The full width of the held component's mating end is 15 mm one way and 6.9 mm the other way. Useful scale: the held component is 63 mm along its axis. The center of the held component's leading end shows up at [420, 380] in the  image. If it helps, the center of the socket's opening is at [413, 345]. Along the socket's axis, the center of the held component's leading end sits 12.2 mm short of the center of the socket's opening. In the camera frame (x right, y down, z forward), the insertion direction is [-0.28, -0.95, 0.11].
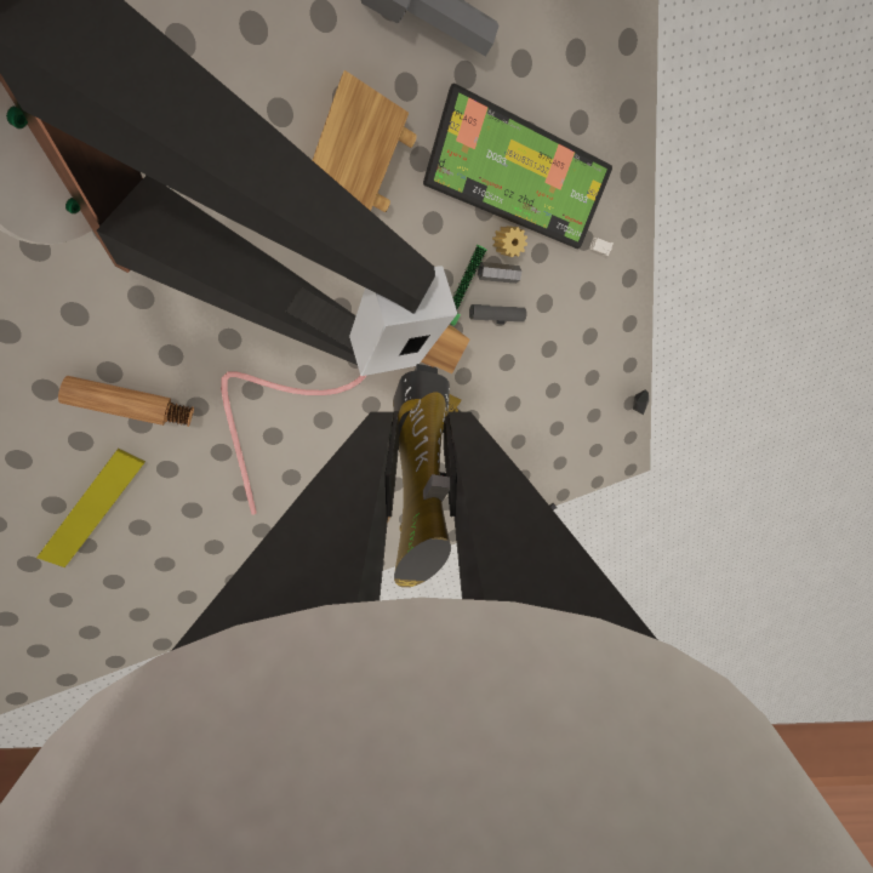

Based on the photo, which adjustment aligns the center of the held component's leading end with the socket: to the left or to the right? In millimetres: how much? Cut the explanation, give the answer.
1.1 mm right
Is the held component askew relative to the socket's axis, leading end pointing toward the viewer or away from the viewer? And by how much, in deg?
30 deg away
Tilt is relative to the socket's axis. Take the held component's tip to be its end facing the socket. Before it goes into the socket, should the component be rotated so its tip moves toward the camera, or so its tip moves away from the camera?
It should be rotated so its tip moves toward the camera.
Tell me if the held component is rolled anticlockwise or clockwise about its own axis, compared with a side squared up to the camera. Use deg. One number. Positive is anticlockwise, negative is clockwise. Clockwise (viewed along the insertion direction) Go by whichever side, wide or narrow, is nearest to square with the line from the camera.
-15
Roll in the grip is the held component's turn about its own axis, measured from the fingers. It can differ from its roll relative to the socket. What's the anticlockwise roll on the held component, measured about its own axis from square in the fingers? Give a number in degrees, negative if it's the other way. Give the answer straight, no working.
-15
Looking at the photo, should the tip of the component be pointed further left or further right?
It should be pointed further left.
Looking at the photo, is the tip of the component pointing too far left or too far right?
It's pointing too far right.
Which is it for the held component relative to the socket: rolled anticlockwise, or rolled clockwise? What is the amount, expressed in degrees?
3 deg clockwise
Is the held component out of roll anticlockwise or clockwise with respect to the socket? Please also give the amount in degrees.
3 deg clockwise
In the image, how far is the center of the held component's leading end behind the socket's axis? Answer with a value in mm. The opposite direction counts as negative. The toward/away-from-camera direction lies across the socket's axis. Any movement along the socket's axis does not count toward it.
-1.2
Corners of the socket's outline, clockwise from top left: [409, 338], [430, 334], [418, 352], [398, 355]
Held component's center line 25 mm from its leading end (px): [420, 442]
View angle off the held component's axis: 47 deg
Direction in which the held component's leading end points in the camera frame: [-0.03, -0.81, 0.58]
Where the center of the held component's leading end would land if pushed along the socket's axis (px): [410, 345]
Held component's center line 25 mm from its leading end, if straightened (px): [442, 453]
